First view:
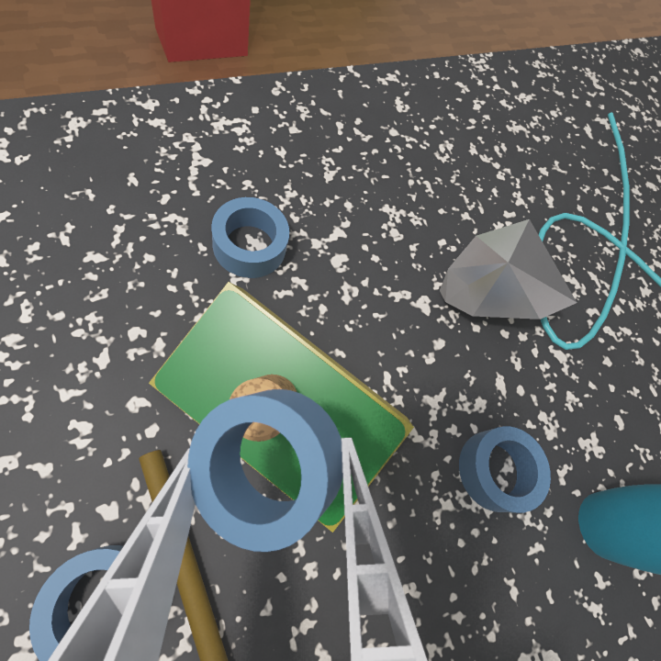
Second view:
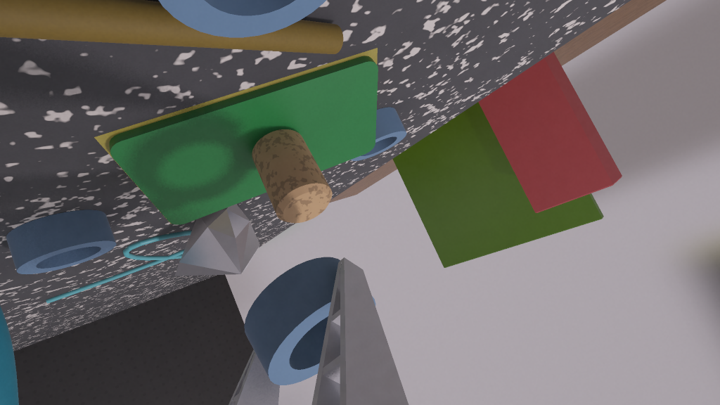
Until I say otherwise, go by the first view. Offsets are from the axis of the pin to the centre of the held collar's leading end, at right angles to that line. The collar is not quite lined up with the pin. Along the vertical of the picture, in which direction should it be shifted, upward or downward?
Upward
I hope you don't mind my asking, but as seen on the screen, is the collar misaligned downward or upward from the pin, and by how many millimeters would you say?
Downward, 8.6 mm
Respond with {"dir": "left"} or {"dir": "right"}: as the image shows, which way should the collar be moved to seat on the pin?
{"dir": "left"}
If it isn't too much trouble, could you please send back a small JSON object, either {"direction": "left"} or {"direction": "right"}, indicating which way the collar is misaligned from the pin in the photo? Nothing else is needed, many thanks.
{"direction": "right"}
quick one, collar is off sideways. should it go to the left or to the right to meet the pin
to the left
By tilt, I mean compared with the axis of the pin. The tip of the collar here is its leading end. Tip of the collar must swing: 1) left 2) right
1
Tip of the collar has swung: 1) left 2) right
2
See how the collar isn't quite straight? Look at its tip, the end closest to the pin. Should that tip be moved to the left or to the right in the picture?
Left
